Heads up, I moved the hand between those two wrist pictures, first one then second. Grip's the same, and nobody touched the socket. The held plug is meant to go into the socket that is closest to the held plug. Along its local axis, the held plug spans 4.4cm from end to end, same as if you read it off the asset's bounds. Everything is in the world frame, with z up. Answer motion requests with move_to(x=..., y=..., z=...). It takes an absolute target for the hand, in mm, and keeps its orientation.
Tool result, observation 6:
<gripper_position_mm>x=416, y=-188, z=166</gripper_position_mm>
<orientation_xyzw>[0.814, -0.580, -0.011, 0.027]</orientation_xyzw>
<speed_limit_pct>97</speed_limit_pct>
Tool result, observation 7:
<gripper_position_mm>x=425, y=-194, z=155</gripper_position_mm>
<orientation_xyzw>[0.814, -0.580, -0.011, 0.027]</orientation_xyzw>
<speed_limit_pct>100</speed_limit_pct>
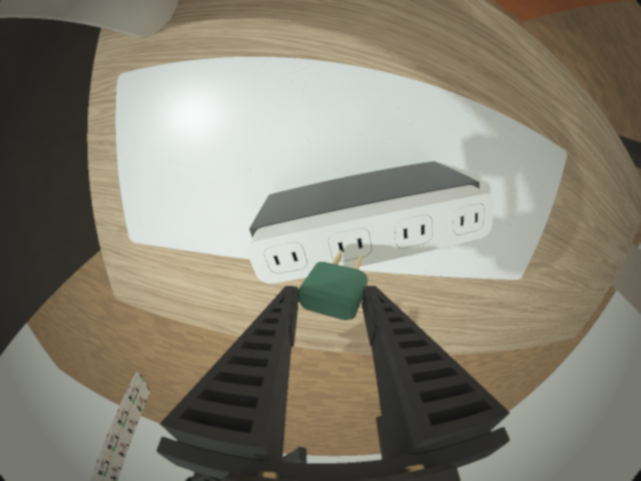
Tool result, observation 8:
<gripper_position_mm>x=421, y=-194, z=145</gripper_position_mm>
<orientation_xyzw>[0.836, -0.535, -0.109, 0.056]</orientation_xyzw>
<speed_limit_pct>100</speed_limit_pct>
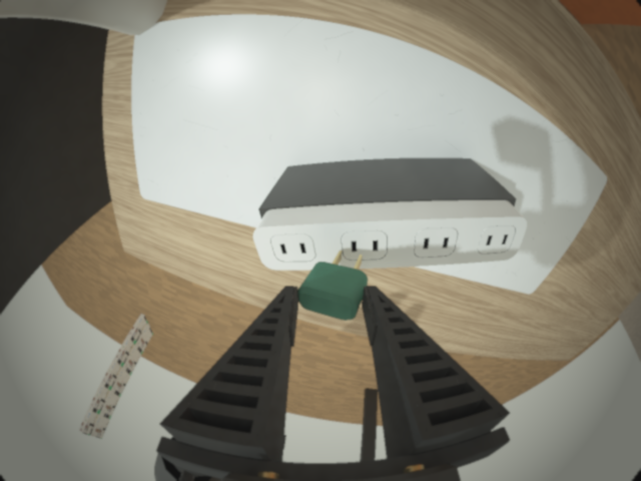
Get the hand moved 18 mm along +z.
move_to(x=421, y=-194, z=163)

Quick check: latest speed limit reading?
100%
